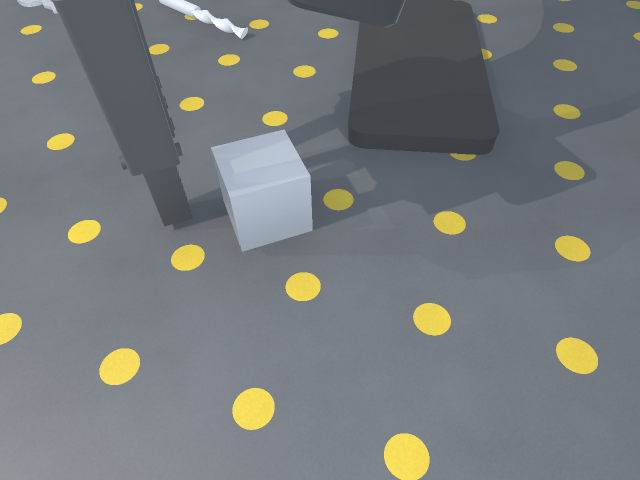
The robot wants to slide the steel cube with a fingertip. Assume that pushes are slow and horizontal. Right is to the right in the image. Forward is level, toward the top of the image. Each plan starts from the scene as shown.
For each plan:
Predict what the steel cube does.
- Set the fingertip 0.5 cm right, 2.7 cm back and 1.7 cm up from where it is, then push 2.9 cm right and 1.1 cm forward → It slides, and turns counterclockwise by about 10° (seen from above).
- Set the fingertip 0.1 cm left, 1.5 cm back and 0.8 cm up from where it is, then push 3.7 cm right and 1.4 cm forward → It slides along with almost no turn.
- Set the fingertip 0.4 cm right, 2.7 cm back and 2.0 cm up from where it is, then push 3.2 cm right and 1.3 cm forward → It slides, and turns counterclockwise by about 15° (seen from above).
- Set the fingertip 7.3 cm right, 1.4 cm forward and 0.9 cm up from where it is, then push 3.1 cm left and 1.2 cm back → It slides along with almost no turn.
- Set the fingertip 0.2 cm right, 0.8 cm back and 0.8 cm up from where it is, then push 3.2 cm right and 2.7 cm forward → It slides, and turns clockwise by about 40° (seen from above).
